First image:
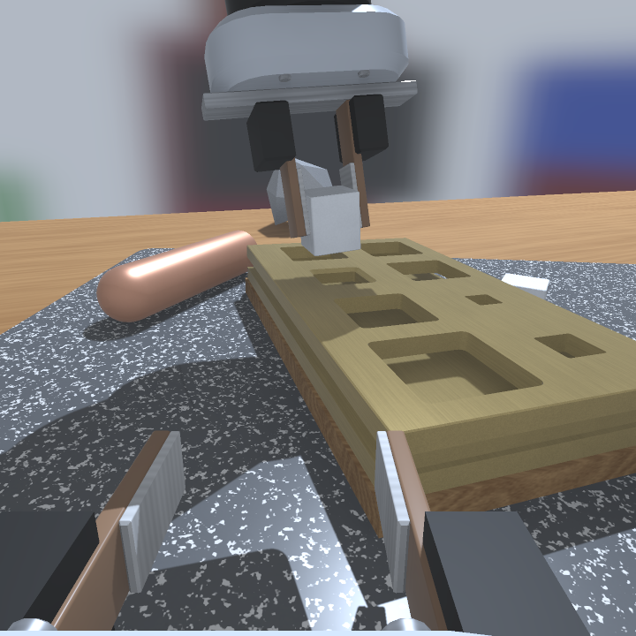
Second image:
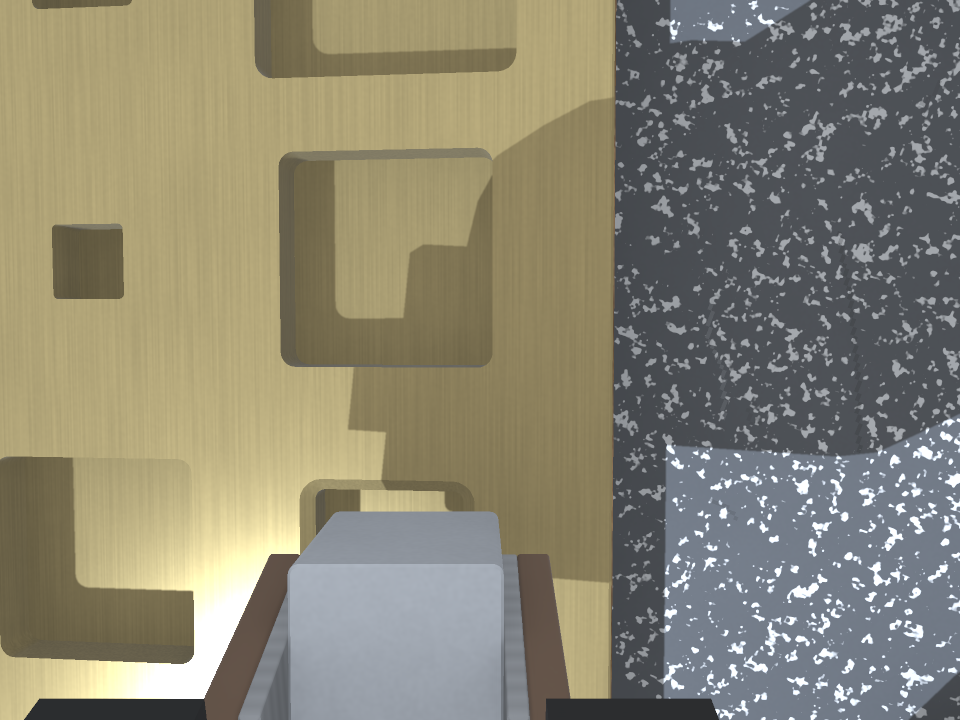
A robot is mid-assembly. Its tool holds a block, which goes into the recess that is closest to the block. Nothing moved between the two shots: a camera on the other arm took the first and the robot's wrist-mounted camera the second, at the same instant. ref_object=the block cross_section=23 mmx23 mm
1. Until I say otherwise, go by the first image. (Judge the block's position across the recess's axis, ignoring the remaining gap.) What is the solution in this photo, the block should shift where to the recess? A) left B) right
B
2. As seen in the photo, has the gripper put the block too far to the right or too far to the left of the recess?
It has put it too far to the left.
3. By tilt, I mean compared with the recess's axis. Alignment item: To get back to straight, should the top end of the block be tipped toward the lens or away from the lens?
The top end should be tipped 3° away from the lens.
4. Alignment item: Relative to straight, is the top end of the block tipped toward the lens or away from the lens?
The top end is tipped 3° toward the lens.
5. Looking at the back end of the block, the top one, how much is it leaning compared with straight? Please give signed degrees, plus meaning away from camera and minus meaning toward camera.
-3°
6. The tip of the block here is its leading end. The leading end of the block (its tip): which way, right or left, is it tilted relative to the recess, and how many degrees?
Right, 5°
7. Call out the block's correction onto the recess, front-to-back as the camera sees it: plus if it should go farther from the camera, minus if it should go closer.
+4 mm
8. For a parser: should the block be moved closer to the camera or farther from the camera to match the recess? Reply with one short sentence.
It should be moved farther from the camera.
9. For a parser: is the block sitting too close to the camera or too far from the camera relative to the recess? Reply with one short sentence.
It is too close to the camera.
